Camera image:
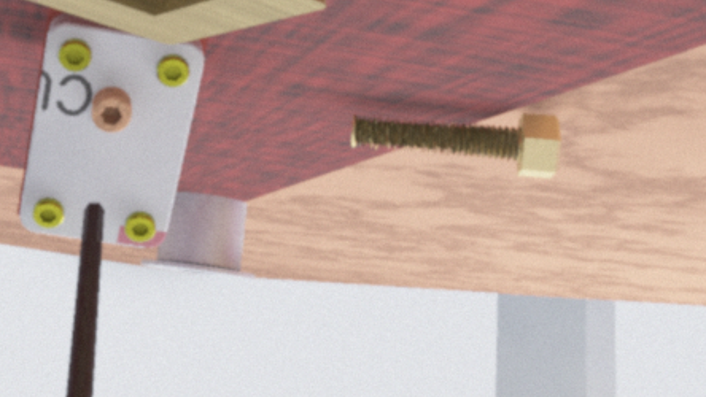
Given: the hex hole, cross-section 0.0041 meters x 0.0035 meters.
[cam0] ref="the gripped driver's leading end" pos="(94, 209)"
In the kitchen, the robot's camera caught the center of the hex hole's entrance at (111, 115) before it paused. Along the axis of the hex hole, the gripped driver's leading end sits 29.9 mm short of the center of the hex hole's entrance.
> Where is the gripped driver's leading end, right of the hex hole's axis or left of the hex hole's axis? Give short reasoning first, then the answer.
Tip at (94, 209), hex hole at (111, 115)
Gap along the axis ≈ 29.9 mm
Pushed straight in, it lands at (100, 120)
Its miss has a component of 11.1 px left
Scale that way ≈ 5.5 px/mm
Offset = 11.1 / 5.5 = 2.0 mm
Final answer: left
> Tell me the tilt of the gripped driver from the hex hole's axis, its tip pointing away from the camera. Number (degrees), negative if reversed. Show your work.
If it were straight, the gripped driver would be seen about 32° from end-on
It's seen about 34° from end-on
Its rear end leans 34 - 32 = 2° farther from the camera, so its tip points closer to the camera
Final answer: -2
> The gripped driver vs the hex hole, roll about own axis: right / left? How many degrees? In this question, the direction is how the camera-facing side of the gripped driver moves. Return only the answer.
left, 10°
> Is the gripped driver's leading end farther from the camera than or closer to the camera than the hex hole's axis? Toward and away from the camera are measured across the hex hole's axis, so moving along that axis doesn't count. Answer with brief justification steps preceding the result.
Tip at (94, 209), hex hole at (111, 115)
Gap along the axis ≈ 29.9 mm
Pushed straight in, it lands at (100, 120)
Its miss has a component of 5.2 px farther from the camera
Scale that way ≈ 4.94 px/mm
Offset = 5.2 / 4.94 = 1.1 mm
Final answer: farther
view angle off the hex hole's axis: 26°
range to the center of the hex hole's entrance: 16.9 cm
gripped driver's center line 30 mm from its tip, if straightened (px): (85, 343)
